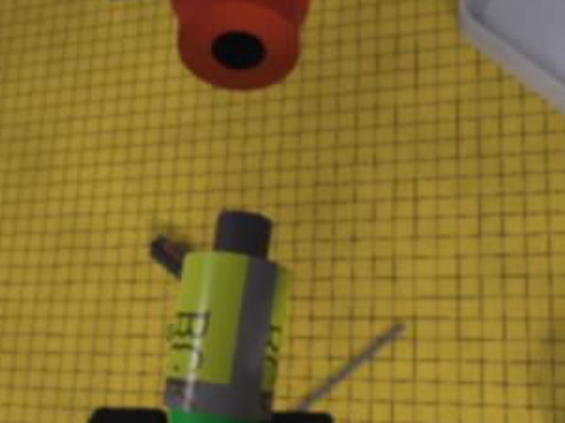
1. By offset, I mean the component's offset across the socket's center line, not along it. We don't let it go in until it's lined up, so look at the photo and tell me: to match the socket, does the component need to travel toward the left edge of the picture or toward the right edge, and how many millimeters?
Toward the left edge, 2 mm

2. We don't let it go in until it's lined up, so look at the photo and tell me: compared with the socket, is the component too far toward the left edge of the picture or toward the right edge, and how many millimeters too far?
Toward the right edge, 2 mm

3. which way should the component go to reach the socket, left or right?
left

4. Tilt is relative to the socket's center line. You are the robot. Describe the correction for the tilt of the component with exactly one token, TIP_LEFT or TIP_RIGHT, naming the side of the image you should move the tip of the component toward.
TIP_LEFT

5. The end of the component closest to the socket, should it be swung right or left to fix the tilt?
It should be swung left.

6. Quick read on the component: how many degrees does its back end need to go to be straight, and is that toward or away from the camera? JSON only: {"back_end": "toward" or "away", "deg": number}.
{"back_end": "toward", "deg": 10}
